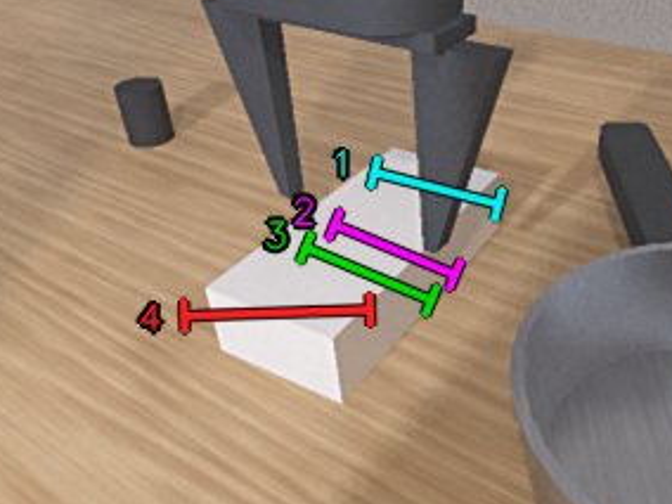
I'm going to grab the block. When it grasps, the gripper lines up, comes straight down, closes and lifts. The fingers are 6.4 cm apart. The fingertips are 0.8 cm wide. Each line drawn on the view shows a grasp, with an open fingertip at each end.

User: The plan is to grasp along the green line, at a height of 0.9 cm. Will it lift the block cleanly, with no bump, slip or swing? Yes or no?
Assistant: Yes
